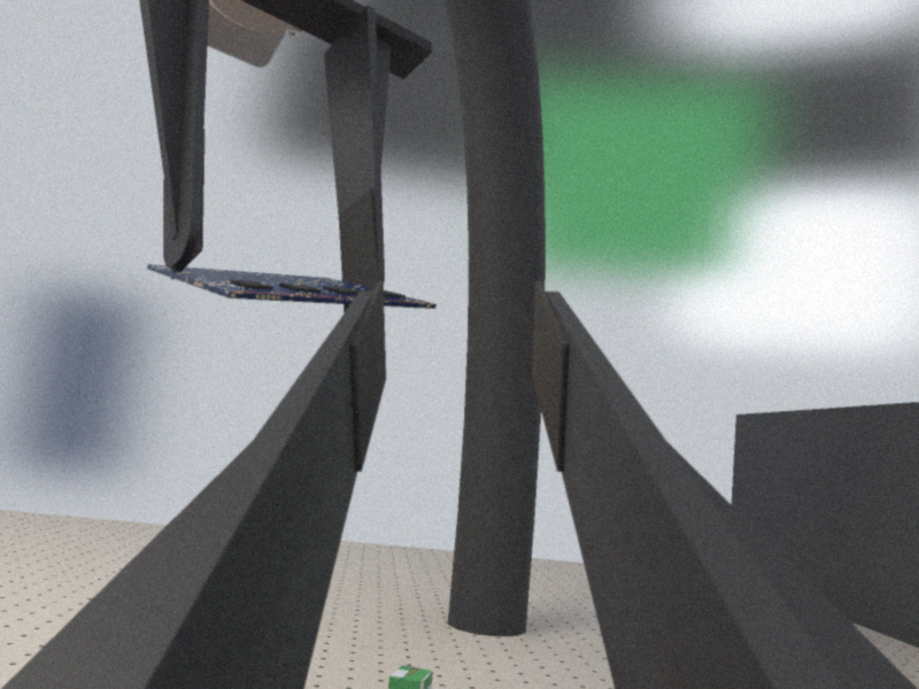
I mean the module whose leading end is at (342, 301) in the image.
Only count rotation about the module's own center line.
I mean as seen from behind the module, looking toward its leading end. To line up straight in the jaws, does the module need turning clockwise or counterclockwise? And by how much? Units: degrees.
Counterclockwise, 9 deg
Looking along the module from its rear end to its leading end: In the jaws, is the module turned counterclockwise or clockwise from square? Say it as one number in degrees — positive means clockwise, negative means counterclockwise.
9
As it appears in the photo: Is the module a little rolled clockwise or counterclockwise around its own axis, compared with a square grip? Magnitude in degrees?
Counterclockwise, 9 deg
